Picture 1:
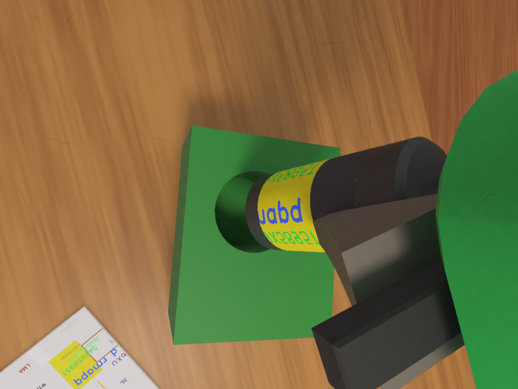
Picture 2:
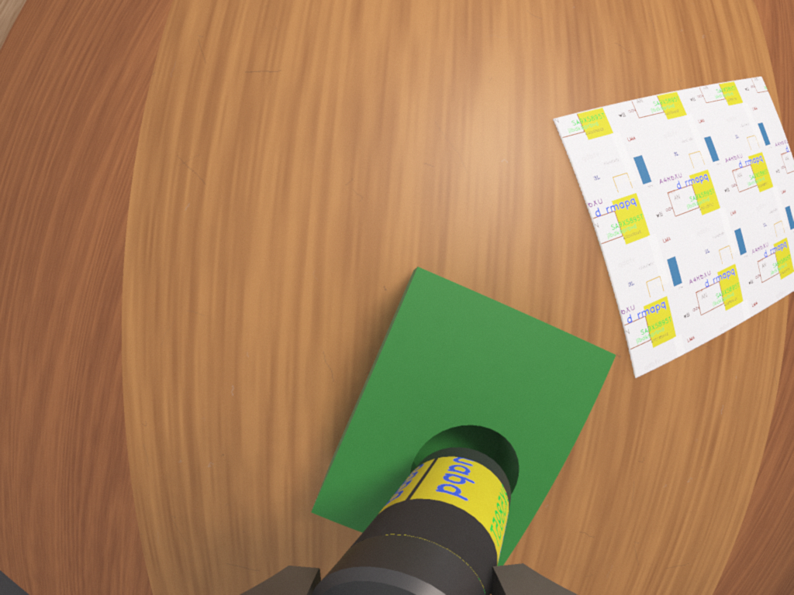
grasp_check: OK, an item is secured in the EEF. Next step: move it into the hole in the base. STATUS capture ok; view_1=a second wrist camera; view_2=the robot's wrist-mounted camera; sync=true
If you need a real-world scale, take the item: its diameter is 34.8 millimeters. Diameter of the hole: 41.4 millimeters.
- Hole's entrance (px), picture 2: (465, 476)
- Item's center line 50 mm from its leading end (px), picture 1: (365, 202)
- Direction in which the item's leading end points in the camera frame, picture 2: [0.33, 0.00, 0.94]
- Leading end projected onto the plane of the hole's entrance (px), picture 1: (263, 211)
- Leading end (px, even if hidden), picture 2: (460, 492)
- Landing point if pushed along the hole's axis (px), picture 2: (455, 473)
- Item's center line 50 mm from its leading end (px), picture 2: (419, 576)
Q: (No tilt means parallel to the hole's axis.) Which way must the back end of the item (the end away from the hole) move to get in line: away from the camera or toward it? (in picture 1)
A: Toward it
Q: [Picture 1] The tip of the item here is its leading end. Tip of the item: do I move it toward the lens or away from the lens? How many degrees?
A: Away from the lens, 17.7°
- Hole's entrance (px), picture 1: (255, 211)
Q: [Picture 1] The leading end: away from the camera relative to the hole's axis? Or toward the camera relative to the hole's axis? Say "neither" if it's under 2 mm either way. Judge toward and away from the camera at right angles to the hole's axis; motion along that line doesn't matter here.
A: Away
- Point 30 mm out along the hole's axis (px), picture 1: (277, 211)
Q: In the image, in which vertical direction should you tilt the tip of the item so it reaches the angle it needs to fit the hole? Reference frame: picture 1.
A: Up
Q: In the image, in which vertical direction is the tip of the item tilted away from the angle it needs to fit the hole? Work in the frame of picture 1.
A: Down
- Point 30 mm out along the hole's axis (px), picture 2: (478, 516)
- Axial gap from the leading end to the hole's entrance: 15.6 mm
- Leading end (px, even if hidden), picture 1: (274, 211)
